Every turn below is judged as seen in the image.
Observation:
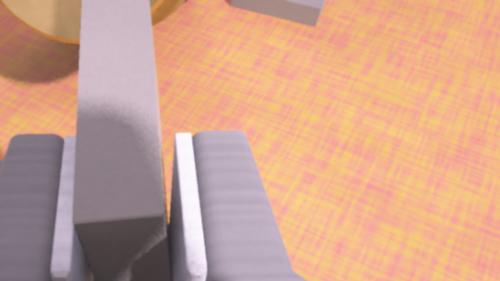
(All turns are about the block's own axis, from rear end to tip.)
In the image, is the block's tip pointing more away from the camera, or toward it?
away
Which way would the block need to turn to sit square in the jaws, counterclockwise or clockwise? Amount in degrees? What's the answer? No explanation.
6 degrees clockwise
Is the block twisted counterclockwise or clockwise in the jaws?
counterclockwise
